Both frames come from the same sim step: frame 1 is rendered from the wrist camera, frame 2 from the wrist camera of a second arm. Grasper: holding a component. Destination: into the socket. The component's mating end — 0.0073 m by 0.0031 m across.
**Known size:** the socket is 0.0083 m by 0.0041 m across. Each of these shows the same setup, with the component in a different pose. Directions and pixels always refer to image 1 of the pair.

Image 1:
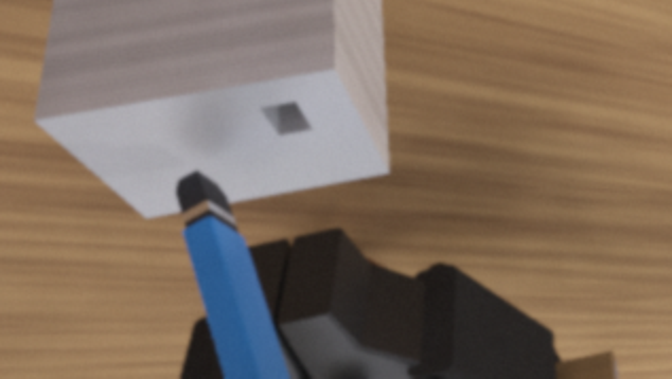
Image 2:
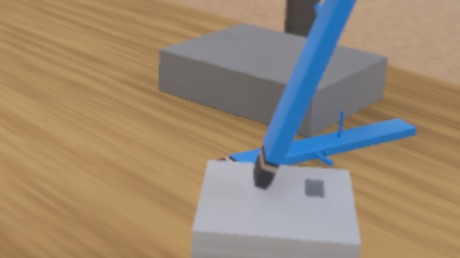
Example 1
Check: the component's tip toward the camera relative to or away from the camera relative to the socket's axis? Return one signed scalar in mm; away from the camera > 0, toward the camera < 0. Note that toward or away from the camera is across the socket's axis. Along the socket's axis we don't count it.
9
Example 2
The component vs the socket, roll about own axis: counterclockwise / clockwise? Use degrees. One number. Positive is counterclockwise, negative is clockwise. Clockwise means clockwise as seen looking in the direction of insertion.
6.4
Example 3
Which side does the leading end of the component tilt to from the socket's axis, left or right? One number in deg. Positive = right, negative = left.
-17.2
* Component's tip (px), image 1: (197, 181)

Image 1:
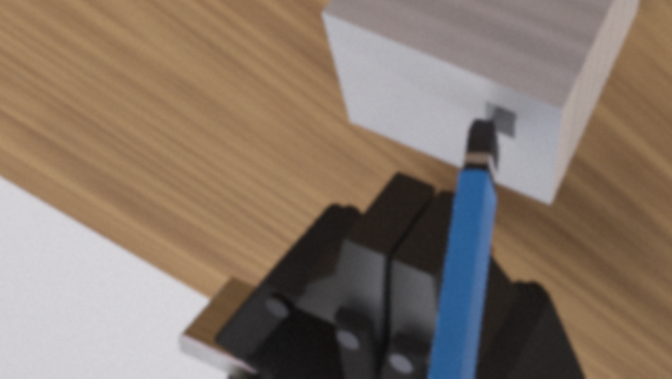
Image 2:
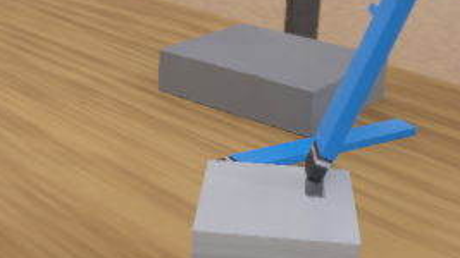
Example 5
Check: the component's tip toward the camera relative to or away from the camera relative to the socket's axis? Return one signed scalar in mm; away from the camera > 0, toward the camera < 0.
-1
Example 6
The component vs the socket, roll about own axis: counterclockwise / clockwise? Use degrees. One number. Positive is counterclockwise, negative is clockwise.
6.0
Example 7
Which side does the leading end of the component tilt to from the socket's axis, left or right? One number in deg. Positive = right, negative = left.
-18.6
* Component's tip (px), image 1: (486, 127)
